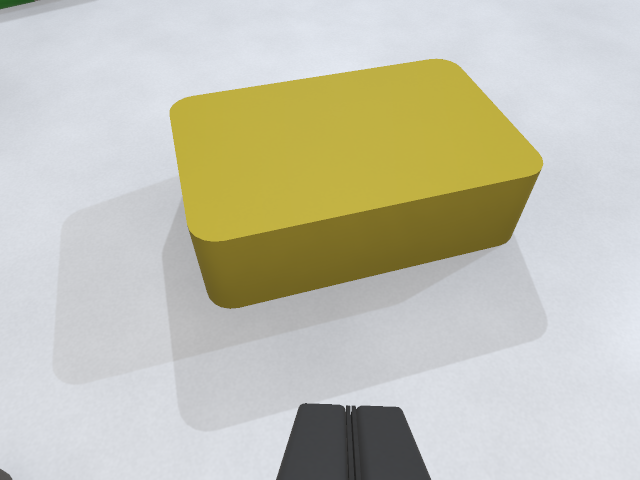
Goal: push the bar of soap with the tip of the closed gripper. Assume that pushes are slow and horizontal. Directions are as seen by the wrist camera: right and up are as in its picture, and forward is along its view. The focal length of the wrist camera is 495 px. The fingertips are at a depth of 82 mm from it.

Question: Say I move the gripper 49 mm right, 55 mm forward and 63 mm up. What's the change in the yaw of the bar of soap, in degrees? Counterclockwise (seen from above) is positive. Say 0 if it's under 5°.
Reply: 27

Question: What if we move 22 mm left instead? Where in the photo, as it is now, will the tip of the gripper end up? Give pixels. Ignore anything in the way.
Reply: [218, 457]
